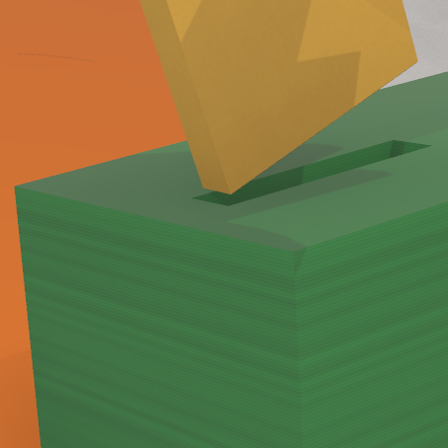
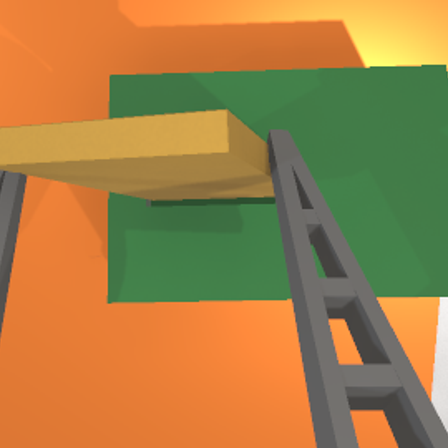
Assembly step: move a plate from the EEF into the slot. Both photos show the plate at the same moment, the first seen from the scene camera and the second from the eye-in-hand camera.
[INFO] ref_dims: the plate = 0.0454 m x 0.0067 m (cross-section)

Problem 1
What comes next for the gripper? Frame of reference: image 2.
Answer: Tilt the plate's back end 18° right, pivoting on its tip. Then slide it straight in.
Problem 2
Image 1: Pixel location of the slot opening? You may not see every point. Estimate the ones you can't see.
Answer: (315, 171)
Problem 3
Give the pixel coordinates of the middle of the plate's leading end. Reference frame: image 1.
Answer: (313, 124)
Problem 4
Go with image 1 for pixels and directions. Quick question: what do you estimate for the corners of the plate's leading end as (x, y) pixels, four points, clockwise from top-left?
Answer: (203, 189), (388, 58), (418, 62), (231, 195)
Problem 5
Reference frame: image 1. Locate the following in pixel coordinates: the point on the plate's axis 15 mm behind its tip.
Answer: (289, 44)
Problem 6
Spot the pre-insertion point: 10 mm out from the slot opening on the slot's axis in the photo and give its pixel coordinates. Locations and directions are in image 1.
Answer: (312, 113)
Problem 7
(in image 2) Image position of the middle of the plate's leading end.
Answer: (223, 186)
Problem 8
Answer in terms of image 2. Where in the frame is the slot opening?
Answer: (221, 189)
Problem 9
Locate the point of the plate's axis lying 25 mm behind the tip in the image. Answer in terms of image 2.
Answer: (200, 178)
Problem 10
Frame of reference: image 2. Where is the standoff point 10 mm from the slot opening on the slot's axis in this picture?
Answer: (223, 186)
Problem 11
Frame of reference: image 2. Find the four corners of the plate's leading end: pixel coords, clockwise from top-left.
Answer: (153, 178), (299, 171), (301, 195), (153, 200)
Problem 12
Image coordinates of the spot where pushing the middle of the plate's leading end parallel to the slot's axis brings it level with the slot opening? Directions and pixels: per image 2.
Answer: (221, 189)
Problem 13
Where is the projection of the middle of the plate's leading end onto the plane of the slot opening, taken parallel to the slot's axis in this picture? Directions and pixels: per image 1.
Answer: (315, 170)
